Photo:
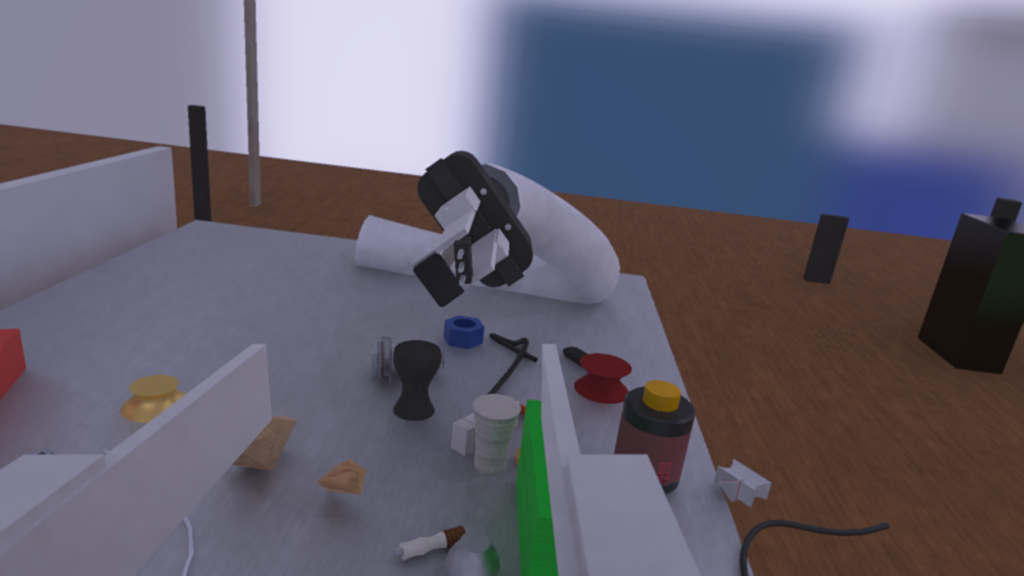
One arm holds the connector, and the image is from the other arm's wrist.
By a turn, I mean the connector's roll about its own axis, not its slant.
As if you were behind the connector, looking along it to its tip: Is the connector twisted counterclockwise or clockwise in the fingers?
Counterclockwise
